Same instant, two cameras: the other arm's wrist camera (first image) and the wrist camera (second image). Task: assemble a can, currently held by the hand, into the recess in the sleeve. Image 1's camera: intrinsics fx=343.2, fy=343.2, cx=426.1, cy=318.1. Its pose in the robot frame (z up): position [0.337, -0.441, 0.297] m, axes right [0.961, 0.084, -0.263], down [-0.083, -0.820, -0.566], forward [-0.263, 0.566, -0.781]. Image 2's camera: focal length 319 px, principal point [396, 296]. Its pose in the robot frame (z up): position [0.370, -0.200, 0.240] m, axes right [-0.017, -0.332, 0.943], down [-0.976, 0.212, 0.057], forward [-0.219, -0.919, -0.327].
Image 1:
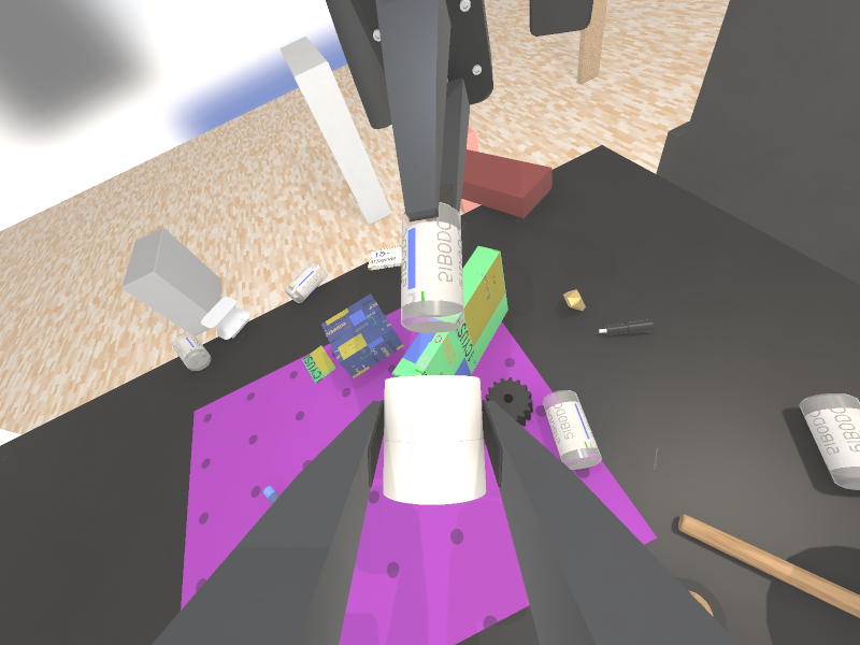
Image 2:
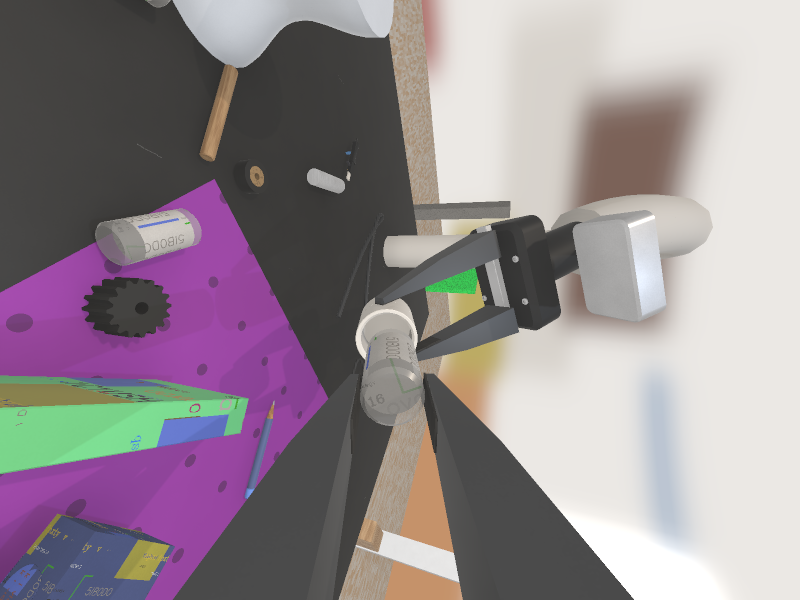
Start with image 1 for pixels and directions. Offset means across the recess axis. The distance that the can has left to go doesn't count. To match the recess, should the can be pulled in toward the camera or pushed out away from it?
Pushed out
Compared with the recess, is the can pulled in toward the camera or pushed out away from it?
Pulled in
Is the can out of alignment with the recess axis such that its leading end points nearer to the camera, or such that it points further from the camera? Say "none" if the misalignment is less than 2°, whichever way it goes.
none
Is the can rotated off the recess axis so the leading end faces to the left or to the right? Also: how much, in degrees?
0°
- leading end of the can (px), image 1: [432, 327]
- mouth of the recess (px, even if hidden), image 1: [432, 379]
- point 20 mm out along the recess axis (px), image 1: [431, 332]
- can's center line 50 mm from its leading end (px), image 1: [431, 222]
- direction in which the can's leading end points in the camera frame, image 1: [0.01, 0.97, -0.24]
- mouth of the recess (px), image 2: [386, 339]
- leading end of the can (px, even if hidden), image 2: [390, 350]
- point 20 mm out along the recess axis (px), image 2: [386, 351]
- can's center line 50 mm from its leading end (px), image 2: [392, 394]
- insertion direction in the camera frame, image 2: [-0.03, -0.22, 0.98]
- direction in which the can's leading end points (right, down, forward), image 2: [-0.03, -0.21, 0.98]
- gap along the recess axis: 22 mm
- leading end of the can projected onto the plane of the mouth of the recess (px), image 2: [390, 337]
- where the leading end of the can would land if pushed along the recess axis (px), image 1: [433, 378]
